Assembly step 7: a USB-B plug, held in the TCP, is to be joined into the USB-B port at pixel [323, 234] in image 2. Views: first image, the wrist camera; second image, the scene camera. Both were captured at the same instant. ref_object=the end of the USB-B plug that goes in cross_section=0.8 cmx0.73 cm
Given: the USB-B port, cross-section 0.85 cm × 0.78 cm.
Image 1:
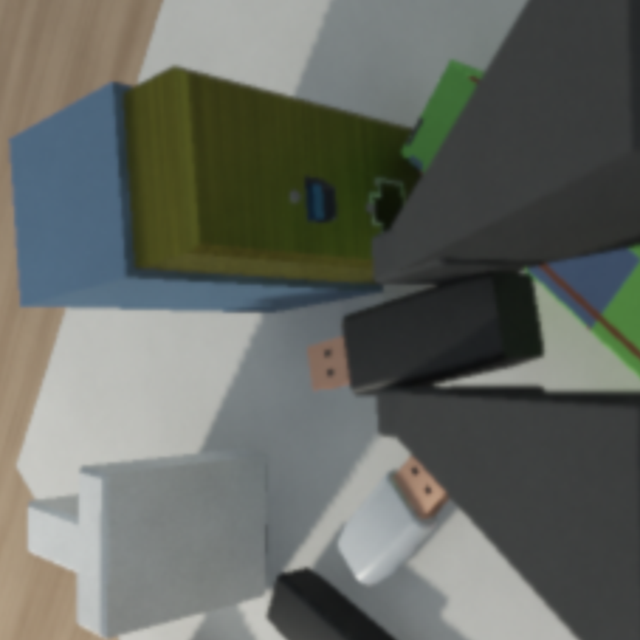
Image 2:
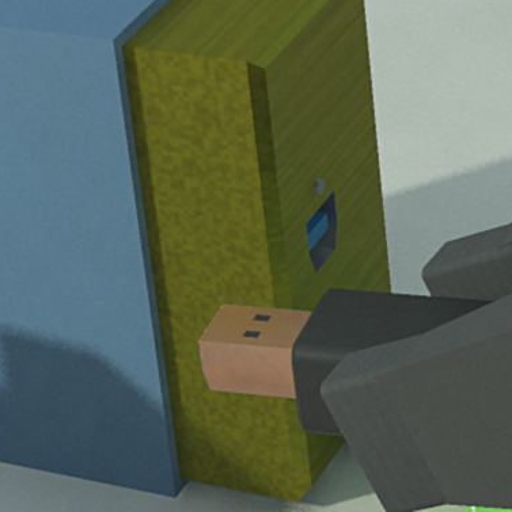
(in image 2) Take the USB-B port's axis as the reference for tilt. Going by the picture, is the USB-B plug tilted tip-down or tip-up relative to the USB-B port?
tip-down
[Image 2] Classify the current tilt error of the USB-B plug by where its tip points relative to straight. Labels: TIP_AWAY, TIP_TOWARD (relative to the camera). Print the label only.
TIP_TOWARD
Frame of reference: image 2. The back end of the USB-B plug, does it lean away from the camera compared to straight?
Yes
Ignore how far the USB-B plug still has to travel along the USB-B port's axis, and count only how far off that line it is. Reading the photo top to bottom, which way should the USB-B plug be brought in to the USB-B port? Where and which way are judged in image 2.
Toward the top
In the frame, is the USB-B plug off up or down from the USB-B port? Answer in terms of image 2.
down
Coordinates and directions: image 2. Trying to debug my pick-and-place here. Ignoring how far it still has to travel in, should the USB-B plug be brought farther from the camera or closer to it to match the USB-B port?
Farther
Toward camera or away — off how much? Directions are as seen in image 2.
27.9 mm toward the camera.
